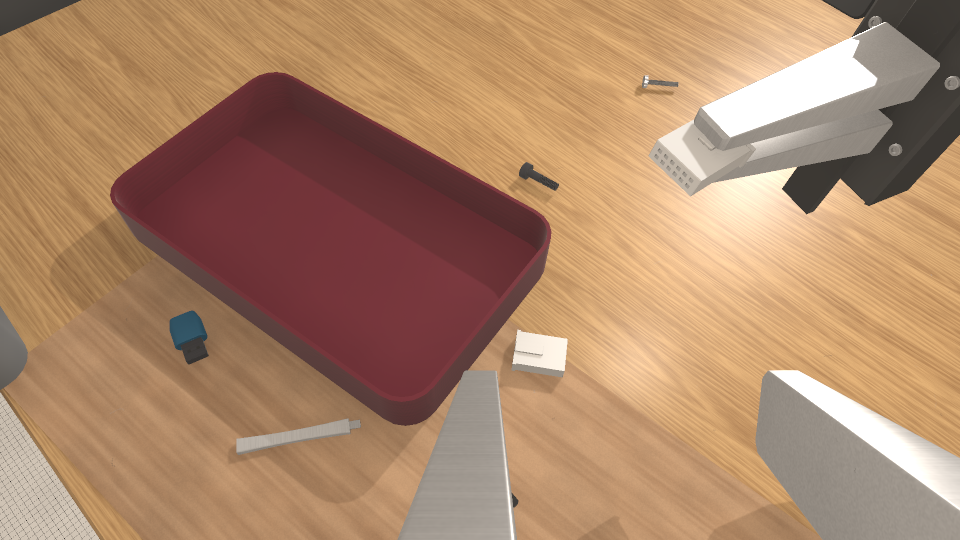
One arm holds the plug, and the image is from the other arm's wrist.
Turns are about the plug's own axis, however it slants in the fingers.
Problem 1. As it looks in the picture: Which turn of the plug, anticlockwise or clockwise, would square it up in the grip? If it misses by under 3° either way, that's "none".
anticlockwise
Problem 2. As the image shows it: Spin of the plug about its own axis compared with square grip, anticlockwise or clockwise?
clockwise
